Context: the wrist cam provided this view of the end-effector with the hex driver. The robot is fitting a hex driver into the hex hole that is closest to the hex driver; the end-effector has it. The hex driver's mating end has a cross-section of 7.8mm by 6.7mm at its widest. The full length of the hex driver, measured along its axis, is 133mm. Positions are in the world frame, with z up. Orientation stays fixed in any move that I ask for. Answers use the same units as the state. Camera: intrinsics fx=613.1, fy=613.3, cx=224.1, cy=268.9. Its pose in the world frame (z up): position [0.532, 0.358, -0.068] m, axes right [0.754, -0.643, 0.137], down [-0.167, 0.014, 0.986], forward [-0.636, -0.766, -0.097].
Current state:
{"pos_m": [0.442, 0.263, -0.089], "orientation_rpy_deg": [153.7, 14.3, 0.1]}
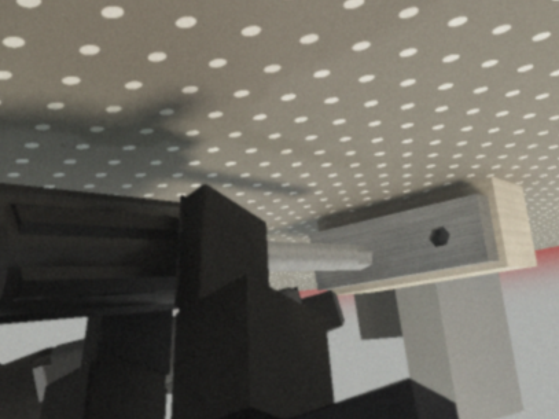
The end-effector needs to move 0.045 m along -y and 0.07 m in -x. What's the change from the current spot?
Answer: [-0.070, -0.045, 0.000]
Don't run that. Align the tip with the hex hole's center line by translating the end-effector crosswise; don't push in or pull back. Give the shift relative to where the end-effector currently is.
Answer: [0.005, 0.000, -0.007]
